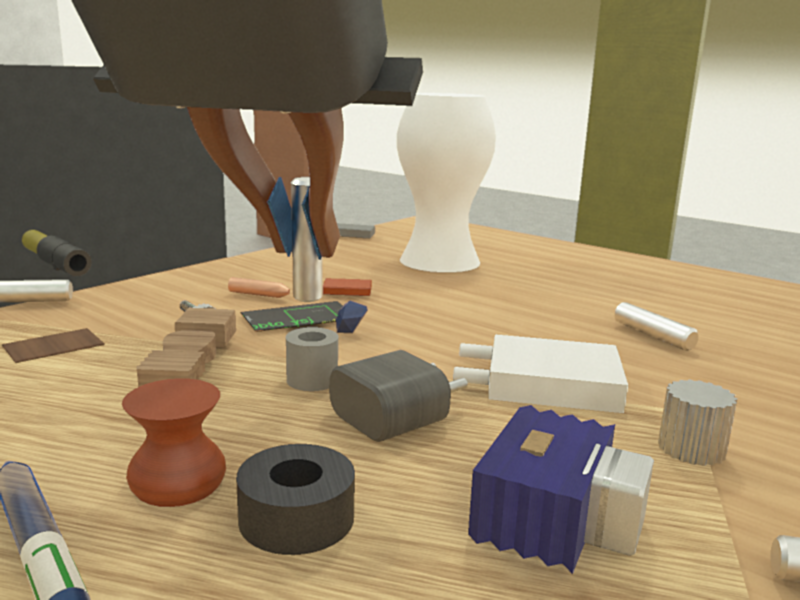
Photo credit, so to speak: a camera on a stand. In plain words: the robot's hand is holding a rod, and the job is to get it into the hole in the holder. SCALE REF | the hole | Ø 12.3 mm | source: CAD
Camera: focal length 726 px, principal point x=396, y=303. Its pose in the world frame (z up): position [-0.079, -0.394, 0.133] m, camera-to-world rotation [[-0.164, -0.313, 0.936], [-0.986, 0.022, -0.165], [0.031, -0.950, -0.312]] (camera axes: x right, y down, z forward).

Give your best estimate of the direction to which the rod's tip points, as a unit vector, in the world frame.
[0.00, 0.00, -1.00]
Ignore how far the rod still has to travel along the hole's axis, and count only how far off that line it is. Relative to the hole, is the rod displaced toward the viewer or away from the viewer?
Toward the viewer
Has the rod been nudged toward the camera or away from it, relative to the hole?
Toward it
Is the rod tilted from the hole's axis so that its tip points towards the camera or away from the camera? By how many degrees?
0°
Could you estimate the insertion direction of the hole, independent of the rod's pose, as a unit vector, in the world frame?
[0.00, 0.00, -1.00]
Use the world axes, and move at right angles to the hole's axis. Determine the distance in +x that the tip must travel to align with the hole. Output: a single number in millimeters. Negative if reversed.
11.6
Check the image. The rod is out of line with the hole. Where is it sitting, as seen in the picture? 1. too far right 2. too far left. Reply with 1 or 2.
2
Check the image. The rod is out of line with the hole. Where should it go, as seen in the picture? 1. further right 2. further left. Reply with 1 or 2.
1
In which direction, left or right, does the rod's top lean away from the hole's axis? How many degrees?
0°
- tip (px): x=307, y=298
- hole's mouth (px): x=312, y=336
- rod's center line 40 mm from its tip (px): x=307, y=201
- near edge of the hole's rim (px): x=312, y=341
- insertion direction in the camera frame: [-0.03, 0.95, 0.31]
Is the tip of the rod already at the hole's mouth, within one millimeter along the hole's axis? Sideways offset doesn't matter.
no
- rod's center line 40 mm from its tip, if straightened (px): x=307, y=201
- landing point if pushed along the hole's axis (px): x=308, y=346
